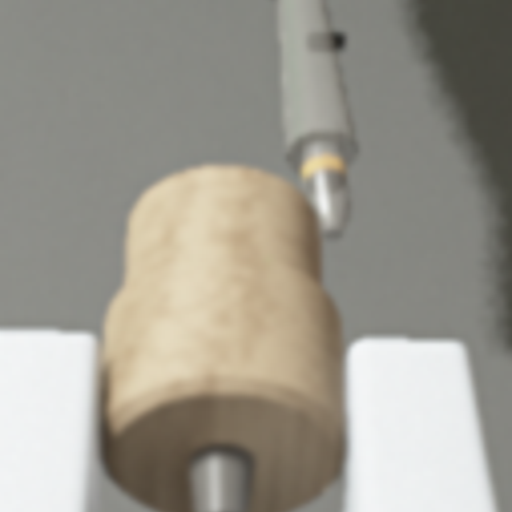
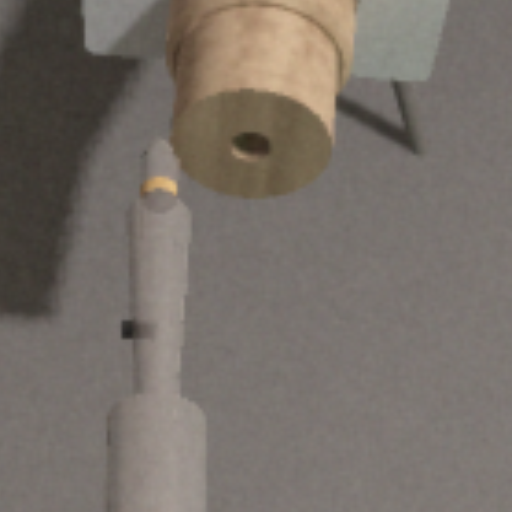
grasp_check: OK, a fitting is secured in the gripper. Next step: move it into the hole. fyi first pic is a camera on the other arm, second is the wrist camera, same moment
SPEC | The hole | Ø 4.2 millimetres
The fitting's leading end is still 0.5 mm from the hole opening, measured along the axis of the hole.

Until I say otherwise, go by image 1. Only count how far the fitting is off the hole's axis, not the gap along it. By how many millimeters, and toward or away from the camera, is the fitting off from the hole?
1 mm away from the camera.
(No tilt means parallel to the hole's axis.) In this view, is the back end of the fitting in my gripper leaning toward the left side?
Yes
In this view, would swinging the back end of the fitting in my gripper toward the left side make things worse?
Yes
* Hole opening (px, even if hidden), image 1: (224,235)
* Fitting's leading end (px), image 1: (332,234)
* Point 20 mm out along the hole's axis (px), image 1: (226,74)
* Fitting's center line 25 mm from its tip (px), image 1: (305,27)
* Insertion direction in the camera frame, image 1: [-0.02, 0.80, -0.59]
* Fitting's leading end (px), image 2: (159,143)
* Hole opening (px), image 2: (250,146)
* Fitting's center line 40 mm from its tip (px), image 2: (155,482)
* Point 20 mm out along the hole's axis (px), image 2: (236,314)
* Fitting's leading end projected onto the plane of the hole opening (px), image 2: (160,139)
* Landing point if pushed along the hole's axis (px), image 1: (332,238)
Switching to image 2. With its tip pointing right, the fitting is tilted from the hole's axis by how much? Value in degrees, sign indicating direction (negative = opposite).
-4
